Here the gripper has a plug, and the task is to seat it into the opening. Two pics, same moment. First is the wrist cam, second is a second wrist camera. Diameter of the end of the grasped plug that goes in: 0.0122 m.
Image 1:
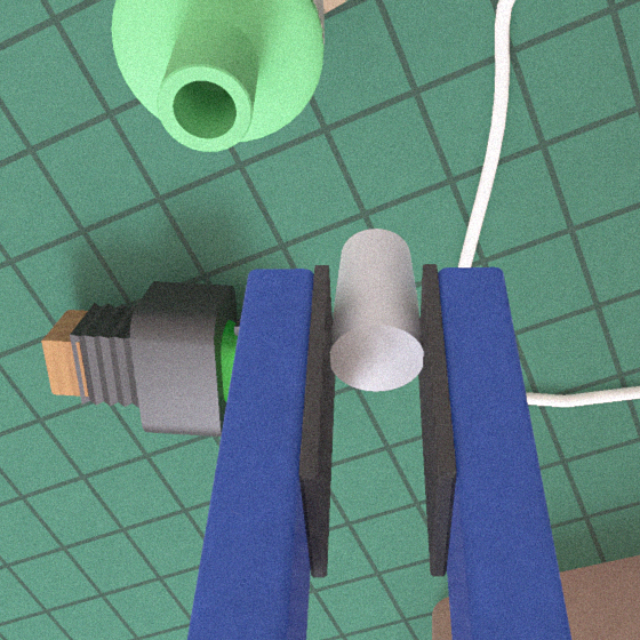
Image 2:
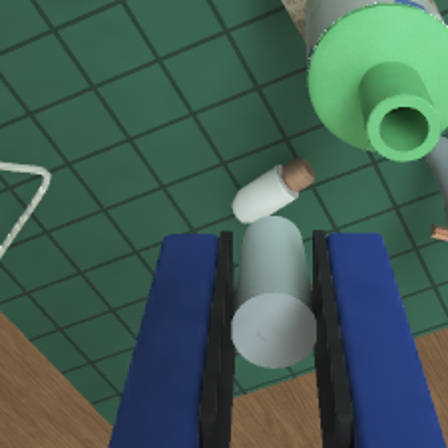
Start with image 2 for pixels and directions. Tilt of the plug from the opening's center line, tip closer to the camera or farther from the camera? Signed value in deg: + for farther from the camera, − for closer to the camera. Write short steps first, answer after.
If it were straight, the plug would be seen about 36° from end-on
It's seen about 33° from end-on
Its back end leans 36 - 33 = 3° closer to the camera, so its tip points farther from the camera
Final answer: 3
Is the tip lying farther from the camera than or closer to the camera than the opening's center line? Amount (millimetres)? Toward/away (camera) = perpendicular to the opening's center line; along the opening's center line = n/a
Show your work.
Image 2: tip at [272, 242], opening at [404, 129]
Image 1: tip at [375, 256], opening at [204, 110]
Let g be the gap along the axis, d the offset away from image 2's camera, and s the offset to the right in image 2
s ≈ -30.7 mm
In image 2 it looks 12.4 mm out along the axis: 0.47 g + 0.87 d + 0.17 s = 12.4
In image 1 it looks 14.1 mm out along the axis: 0.46 g - 0.78 d + 0.42 s = 14.1
Solving: g = 48.5 mm, d = -6.0 mm
Final answer: 6.0 mm closer
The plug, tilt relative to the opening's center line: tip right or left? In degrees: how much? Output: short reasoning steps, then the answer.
Tip at [272, 242]
20 mm back along its center line: [274, 320]
If it were straight, that would be at [267, 325]
The difference has a component of 7.0 px right
At about 6.55 px/mm, that's 7.0 / 6.55 = 1.1 mm
Its back end leans asin(1.1 / 20) = 3° that way, so its tip points left
Final answer: 3° left
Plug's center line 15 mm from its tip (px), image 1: [376, 322]
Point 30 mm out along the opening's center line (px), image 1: [186, 190]
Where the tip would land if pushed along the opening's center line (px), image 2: [279, 121]
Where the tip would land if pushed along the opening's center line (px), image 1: [363, 114]
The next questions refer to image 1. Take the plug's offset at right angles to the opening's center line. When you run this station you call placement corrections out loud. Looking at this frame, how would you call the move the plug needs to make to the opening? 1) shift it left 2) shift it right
1
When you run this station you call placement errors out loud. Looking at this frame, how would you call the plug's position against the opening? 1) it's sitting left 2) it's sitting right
2
